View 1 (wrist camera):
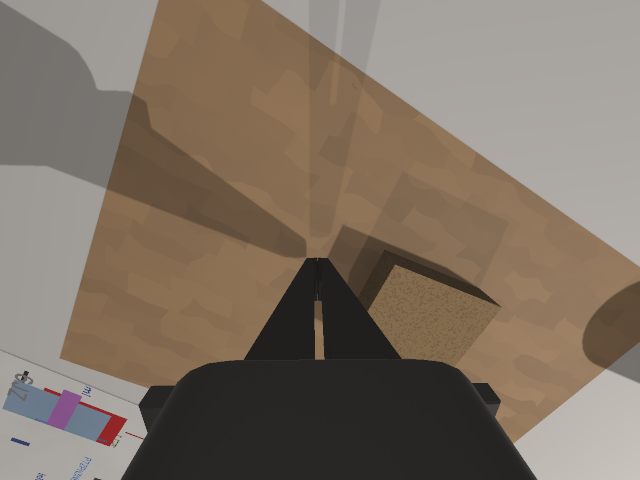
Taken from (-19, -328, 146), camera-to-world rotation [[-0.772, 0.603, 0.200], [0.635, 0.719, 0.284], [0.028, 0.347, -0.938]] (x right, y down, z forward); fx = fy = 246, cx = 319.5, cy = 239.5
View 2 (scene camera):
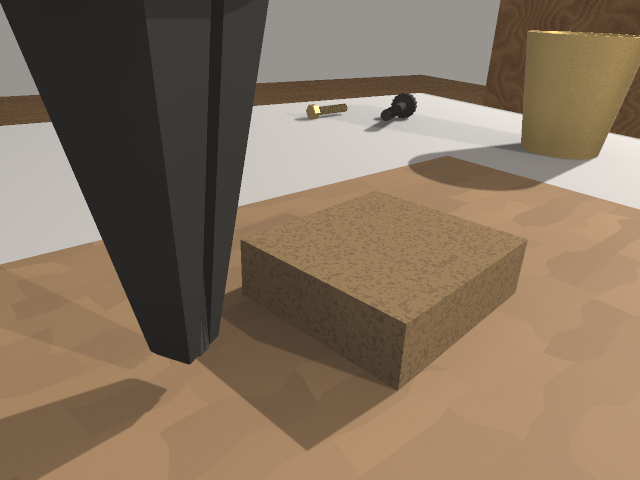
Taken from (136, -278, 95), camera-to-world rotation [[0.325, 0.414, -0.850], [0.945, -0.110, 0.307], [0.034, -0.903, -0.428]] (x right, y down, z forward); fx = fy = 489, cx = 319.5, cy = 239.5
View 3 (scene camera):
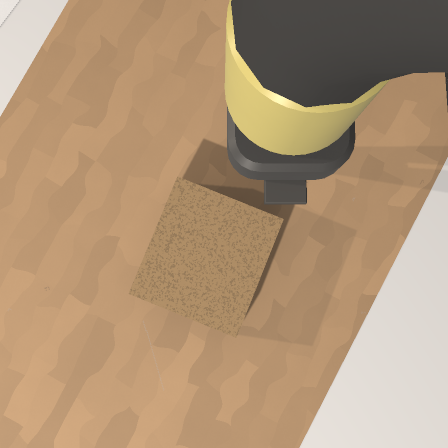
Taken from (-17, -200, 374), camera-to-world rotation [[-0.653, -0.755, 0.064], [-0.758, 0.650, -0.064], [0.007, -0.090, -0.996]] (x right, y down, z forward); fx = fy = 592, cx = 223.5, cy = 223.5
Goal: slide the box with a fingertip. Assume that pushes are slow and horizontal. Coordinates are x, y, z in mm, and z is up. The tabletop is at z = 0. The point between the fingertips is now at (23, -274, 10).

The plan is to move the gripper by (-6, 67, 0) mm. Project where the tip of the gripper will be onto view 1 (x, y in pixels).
(385, 328)

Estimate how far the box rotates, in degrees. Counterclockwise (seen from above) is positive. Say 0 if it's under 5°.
26
